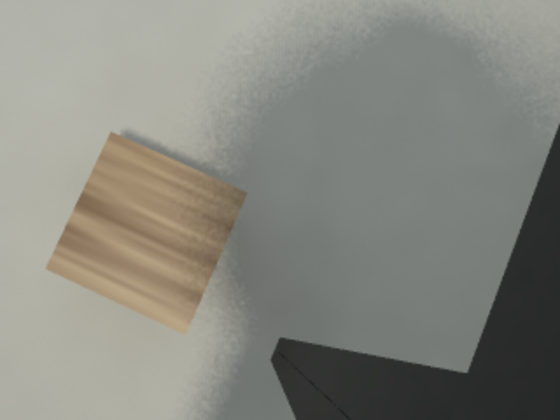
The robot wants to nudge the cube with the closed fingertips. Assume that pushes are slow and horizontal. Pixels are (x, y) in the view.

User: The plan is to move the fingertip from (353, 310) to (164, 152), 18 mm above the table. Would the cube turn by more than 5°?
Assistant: Yes
